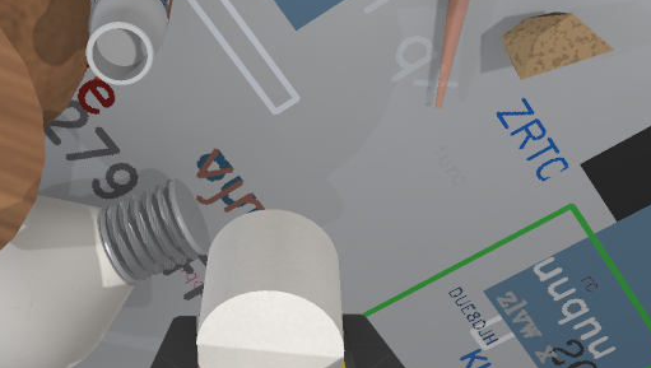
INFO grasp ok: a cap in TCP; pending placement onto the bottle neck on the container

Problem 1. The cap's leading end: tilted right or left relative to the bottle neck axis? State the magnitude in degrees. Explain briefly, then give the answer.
Leading end at (272, 265)
20 mm back along its center line: (269, 338)
If it were straight, that would be at (275, 338)
The difference has a component of 5.8 px left
At about 6.92 px/mm, that's 5.8 / 6.92 = 0.8 mm
Its back end leans asin(0.8 / 20) = 2° that way, so its leading end points right
So: Right, 2°

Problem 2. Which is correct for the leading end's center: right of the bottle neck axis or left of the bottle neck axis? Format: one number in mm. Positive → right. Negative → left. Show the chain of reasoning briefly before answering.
Leading end at (272, 265), bottle neck at (119, 54)
Gap along the axis ≈ 87.9 mm
Pushed straight on, it lands at (263, 63)
Its miss has a component of 144.2 px right
Scale that way ≈ 4.3 px/mm
Offset = 144.2 / 4.3 = 33.5 mm
So: 33.5

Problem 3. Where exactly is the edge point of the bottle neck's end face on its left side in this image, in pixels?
(86, 50)

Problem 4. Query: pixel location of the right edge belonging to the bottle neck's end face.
(153, 58)

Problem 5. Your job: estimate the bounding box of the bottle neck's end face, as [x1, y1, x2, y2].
[86, 22, 153, 85]

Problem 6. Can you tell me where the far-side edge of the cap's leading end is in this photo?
(263, 318)

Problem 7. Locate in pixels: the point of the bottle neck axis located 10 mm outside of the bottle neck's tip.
(115, 70)

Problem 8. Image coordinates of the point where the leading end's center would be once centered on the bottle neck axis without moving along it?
(66, 249)
